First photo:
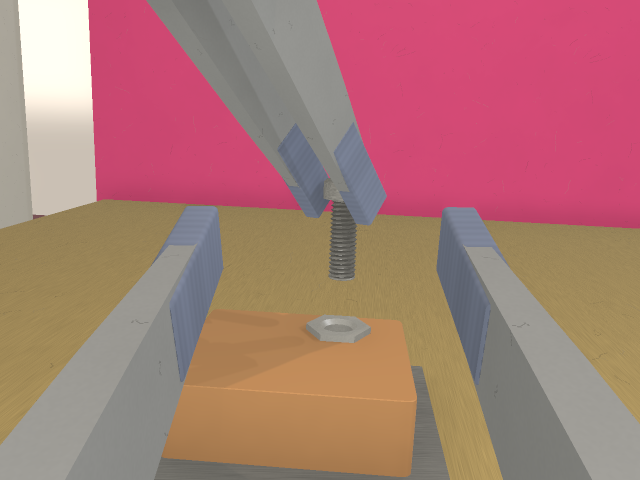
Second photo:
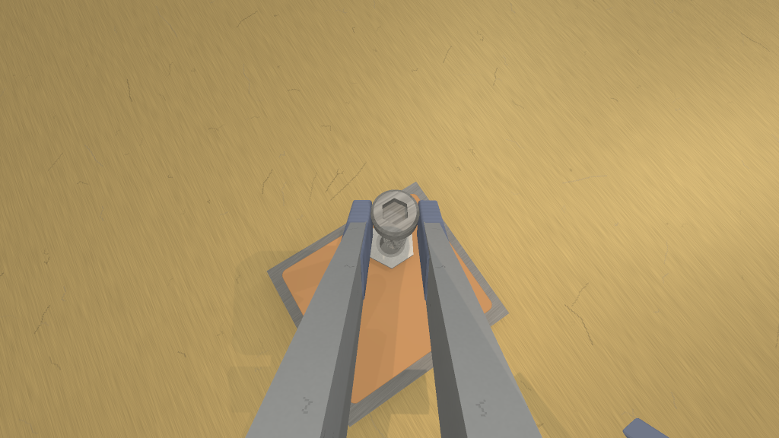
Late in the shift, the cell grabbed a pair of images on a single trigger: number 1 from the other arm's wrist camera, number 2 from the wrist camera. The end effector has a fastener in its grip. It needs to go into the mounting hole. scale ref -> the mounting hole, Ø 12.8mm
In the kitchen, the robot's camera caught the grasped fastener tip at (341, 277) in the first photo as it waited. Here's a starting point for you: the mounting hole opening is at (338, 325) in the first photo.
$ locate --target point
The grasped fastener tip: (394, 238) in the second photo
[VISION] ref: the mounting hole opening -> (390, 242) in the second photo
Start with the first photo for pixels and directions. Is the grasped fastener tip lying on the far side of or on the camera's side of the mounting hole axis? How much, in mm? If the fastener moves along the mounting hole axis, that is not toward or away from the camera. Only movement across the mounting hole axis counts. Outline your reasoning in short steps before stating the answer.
Bottom at (341, 277), mounting hole at (338, 325)
Gap along the axis ≈ 23.0 mm
Pushed straight in, it lands at (339, 327)
Its miss has a component of 2.3 px towards the camera
Scale that way ≈ 0.8 px/mm
Offset = 2.3 / 0.8 = 2.9 mm
Answer: 2.9 mm to the camera's side

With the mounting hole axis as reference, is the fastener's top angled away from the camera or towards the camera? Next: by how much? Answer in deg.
2° away
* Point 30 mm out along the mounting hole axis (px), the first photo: (341, 260)
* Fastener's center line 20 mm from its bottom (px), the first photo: (343, 232)
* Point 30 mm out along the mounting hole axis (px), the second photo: (391, 230)
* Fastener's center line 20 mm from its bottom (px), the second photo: (394, 227)
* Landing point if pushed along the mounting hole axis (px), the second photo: (393, 246)

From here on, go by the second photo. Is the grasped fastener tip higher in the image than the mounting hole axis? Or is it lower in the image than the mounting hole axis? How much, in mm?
2.2 mm lower

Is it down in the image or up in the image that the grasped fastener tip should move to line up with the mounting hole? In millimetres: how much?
2.2 mm up
